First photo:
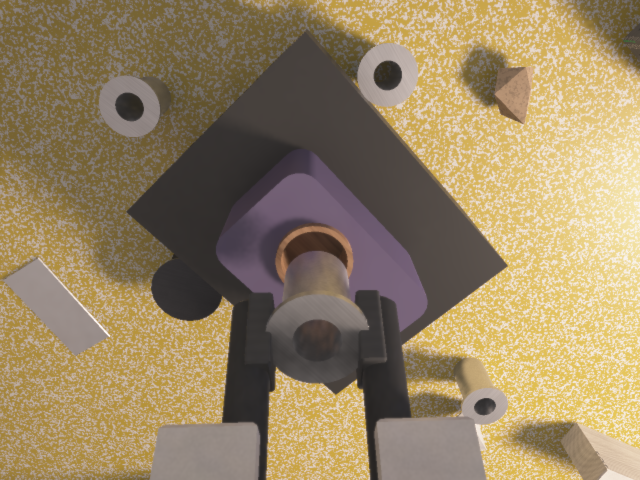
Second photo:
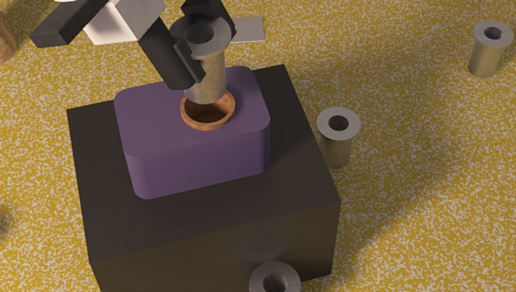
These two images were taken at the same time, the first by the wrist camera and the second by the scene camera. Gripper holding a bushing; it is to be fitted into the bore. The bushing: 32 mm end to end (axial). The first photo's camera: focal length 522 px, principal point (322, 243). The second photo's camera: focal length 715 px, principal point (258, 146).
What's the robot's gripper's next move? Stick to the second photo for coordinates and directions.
It's lined up and straight, so guide it straight in.
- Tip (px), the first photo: (316, 279)
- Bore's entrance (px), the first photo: (314, 262)
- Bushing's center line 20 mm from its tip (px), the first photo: (317, 315)
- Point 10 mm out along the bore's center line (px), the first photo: (314, 276)
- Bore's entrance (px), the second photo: (207, 105)
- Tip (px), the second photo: (205, 87)
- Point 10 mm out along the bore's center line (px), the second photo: (206, 90)
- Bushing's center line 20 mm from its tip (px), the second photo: (201, 54)
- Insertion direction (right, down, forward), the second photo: [0.01, 0.61, 0.79]
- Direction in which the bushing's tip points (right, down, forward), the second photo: [0.01, 0.61, 0.79]
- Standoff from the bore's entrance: 1.19 cm
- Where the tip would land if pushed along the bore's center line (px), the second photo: (207, 105)
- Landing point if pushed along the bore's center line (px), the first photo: (316, 262)
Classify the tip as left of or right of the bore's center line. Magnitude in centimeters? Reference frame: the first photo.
0.05 cm right
